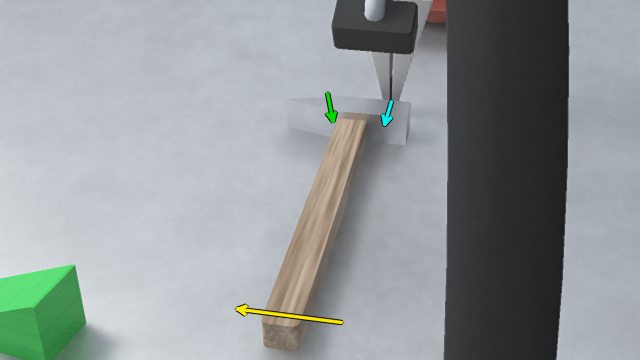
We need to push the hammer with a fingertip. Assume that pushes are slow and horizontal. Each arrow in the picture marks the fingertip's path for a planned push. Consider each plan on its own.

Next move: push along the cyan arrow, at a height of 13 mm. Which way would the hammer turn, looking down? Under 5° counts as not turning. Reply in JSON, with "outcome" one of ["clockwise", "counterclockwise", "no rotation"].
{"outcome": "clockwise"}

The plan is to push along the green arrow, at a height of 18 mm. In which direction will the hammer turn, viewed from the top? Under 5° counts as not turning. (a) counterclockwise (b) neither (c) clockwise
a
